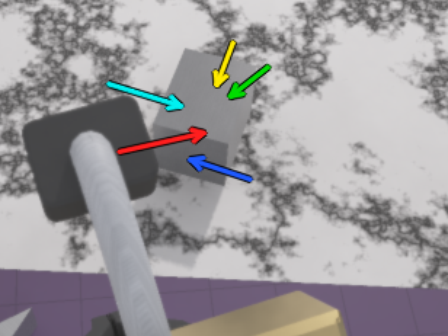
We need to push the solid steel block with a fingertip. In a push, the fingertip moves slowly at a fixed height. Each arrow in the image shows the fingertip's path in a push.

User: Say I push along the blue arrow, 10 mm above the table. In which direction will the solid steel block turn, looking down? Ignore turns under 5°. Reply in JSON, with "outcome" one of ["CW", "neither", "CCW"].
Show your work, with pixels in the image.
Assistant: The push goes from (250, 179) to (190, 159).
In the image, it goes mostly left.
The center of mass is at (204, 116). Projected to the push's height, it's at (203, 131).
The push's line passes below the center of mass.
Pushing left, below the center of mass, turns it clockwise.
Answer: {"outcome": "CW"}
